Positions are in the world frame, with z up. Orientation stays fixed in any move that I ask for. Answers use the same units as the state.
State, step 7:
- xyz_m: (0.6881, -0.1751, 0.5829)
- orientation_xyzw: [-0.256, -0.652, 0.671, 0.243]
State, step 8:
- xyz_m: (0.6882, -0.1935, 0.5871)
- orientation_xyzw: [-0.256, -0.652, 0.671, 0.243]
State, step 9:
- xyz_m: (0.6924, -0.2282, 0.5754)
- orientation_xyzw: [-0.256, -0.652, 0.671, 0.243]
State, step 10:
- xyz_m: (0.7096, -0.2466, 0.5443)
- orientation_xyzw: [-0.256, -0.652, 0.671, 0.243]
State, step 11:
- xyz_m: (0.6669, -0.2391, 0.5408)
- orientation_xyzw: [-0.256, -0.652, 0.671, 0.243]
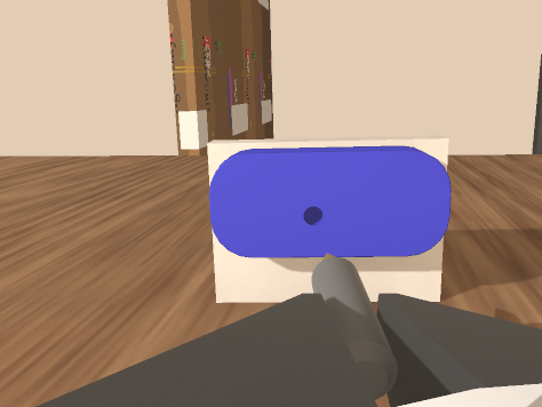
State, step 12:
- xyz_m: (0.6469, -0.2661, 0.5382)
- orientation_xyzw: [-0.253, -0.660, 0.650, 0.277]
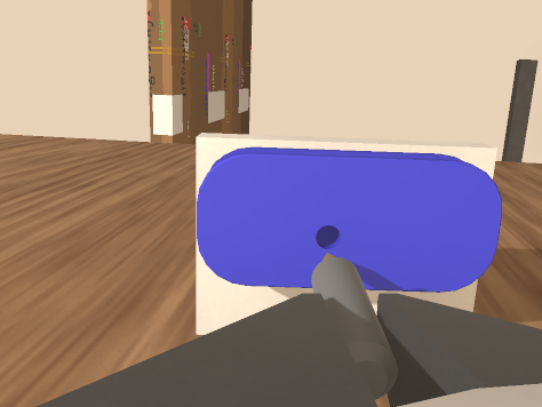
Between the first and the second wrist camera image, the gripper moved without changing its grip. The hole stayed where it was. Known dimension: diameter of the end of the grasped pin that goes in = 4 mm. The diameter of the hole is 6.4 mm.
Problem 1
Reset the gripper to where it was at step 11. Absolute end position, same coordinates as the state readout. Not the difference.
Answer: (0.6669, -0.2391, 0.5408)
